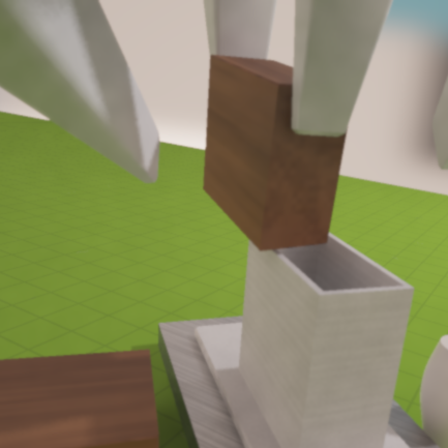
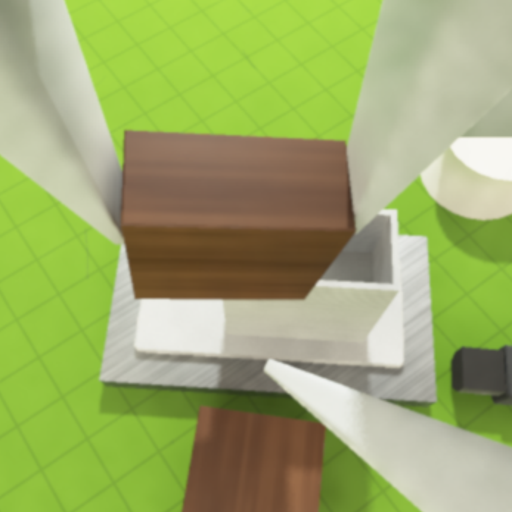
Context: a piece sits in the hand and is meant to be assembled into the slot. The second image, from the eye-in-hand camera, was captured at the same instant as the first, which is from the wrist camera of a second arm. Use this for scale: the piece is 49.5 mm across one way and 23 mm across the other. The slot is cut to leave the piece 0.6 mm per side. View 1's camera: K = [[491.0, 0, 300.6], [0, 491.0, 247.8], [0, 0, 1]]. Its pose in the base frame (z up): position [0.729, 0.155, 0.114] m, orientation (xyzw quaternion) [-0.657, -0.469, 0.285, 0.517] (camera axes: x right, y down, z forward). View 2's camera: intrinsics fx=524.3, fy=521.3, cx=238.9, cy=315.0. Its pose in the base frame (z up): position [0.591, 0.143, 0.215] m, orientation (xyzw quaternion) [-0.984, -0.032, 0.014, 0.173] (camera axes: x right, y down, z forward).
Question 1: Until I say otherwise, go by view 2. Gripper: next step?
Tilt the piece's tail end 8 degrees left, pivoting on its bottom. Twist it 6 degrees clockwise, as seen from its tail end. Move the piece 27.0 mm right and 11.3 mm to the far side. Then guide it straight in.
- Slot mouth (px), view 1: [322, 255]
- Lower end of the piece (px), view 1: [259, 215]
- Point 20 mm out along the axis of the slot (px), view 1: [330, 190]
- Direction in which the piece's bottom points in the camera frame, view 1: [-0.14, 0.89, 0.44]
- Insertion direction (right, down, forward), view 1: [-0.11, 0.95, 0.30]
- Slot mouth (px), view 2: [310, 244]
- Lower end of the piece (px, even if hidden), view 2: [220, 264]
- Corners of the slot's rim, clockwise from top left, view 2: [232, 206], [391, 214], [393, 284], [226, 275]
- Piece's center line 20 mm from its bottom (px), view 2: [227, 234]
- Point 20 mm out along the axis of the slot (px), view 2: [318, 210]
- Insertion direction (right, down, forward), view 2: [0.02, 0.34, 0.94]
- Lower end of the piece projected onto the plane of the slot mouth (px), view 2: [220, 271]
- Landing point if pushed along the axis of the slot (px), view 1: [258, 229]

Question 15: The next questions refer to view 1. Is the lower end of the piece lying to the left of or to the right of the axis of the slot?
Left

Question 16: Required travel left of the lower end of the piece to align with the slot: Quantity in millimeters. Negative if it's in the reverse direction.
-21.0
